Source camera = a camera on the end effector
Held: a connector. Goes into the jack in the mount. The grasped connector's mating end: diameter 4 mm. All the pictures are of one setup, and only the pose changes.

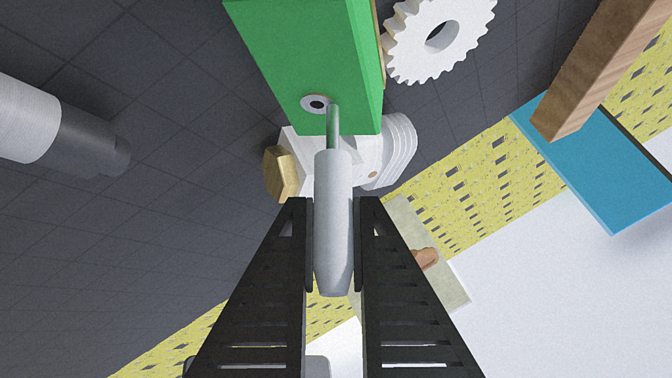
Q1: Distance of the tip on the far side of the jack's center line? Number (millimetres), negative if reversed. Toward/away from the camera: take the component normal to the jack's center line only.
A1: -0.8
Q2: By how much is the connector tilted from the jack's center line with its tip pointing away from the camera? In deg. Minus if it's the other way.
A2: 3

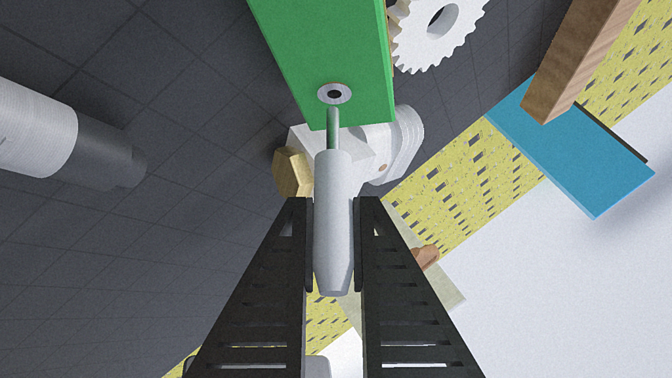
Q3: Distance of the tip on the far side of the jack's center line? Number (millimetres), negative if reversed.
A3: 4.1
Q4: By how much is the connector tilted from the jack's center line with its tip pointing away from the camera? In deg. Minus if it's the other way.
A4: 3

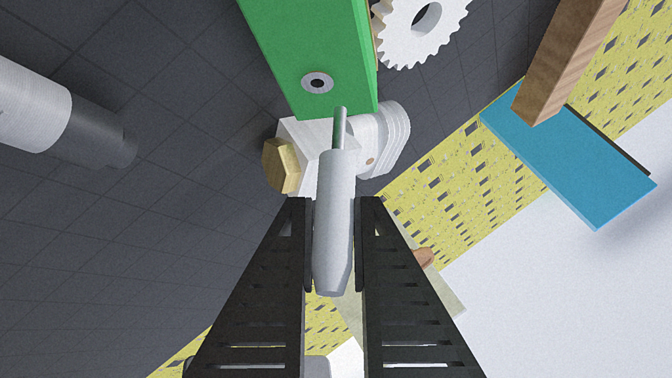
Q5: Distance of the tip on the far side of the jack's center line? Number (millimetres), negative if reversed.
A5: -0.6
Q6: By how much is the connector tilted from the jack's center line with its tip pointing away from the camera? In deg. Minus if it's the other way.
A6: 1

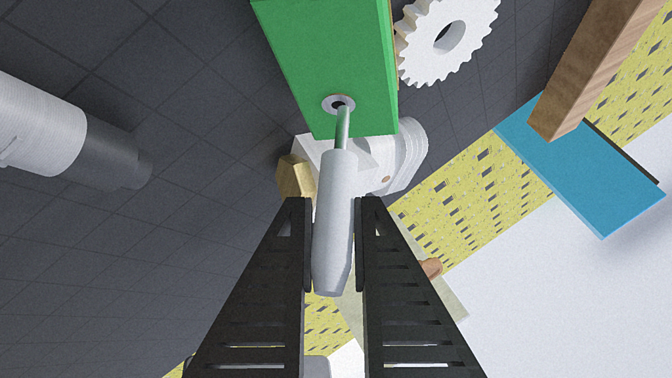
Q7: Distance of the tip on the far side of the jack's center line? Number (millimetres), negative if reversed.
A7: 0.0
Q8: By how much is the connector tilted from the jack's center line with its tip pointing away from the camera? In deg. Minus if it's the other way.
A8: 1

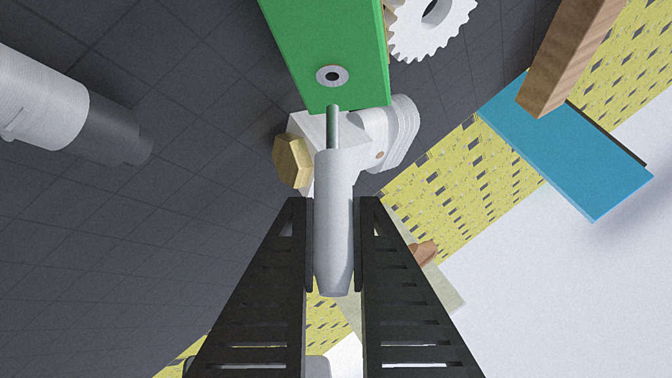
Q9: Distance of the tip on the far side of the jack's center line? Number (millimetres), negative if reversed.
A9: 0.0
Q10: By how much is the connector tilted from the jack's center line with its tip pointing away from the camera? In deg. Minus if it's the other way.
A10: 0
